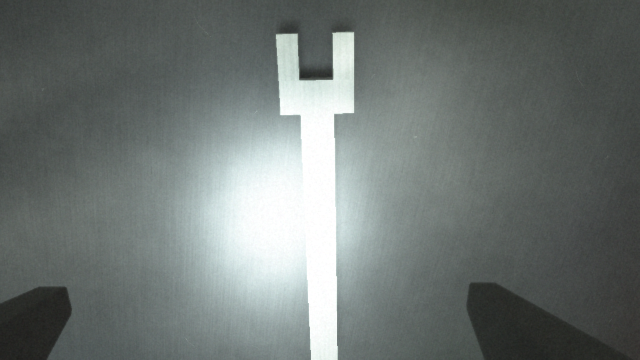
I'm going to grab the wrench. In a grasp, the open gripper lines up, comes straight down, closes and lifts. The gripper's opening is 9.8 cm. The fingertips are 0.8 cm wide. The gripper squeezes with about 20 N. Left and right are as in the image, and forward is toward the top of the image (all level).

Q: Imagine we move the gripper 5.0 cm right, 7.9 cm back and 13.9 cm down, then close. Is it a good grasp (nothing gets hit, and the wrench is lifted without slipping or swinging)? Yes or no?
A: No

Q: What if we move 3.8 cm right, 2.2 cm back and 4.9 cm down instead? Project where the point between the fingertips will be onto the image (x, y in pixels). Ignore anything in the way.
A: (385, 264)

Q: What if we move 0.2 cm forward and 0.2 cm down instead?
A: (271, 285)
